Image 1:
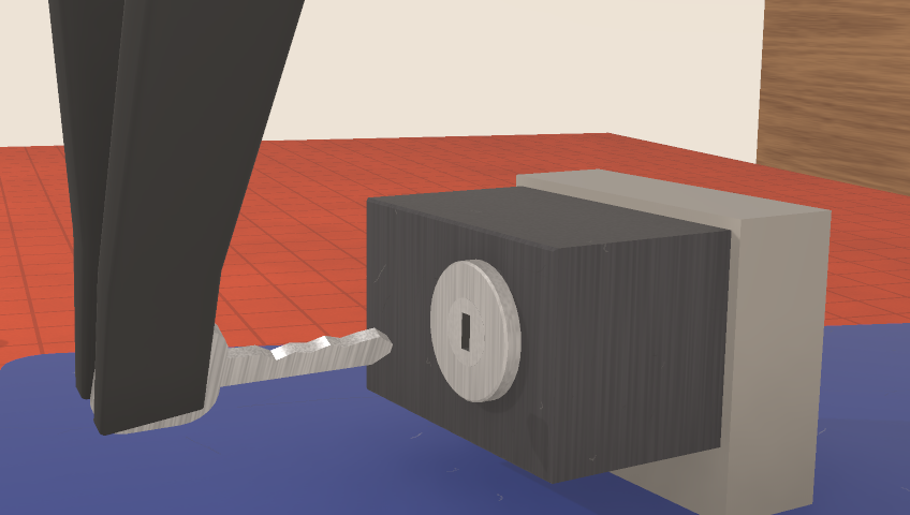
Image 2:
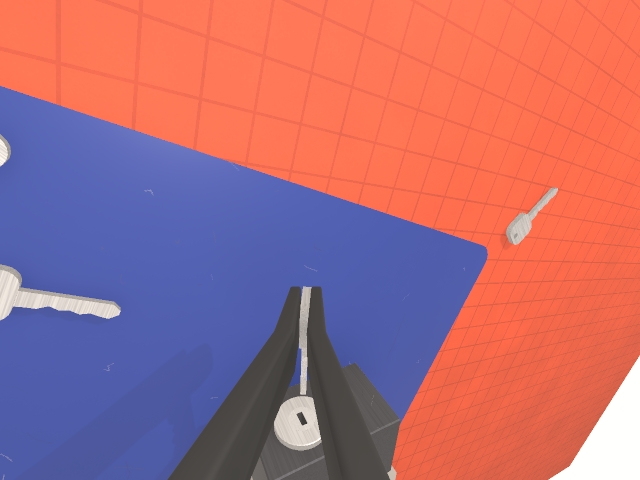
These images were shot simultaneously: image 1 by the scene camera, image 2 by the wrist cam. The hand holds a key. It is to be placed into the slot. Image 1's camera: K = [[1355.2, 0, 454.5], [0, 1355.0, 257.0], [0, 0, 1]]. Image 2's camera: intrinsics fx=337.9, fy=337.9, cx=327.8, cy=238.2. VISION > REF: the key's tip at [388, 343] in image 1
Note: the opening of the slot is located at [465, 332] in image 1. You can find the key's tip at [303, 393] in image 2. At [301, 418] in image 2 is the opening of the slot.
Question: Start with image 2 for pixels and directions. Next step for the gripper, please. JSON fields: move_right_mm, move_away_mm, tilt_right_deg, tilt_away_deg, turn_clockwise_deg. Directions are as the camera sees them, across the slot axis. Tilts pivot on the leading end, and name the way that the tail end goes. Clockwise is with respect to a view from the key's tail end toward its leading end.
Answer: {"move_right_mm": -0.3, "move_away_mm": -0.5, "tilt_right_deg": 0, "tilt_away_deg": 0, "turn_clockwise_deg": -28}

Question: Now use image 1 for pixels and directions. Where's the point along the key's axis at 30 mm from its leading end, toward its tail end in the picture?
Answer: [226, 366]

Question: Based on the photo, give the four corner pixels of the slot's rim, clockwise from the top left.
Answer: [462, 312], [470, 315], [469, 351], [461, 348]

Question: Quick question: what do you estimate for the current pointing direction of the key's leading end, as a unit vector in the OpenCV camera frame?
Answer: [0.85, -0.09, 0.52]

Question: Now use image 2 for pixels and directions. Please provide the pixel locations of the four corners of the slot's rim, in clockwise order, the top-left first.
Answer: [296, 413], [301, 411], [307, 423], [302, 425]

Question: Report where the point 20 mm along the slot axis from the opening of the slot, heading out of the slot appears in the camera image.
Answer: [302, 386]

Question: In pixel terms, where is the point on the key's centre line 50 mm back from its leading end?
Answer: [306, 298]

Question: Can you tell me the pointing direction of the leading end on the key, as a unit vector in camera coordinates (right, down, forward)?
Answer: [-0.05, 0.91, 0.41]

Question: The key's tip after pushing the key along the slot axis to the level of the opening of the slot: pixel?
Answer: [302, 417]

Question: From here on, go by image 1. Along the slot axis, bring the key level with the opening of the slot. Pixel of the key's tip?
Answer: [464, 333]
